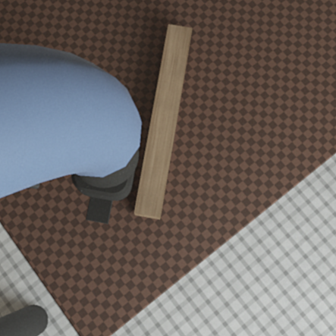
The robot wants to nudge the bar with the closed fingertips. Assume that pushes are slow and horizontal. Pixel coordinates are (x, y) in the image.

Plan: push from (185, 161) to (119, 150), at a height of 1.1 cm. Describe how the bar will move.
It slides, and turns clockwise by about 30° (seen from above).
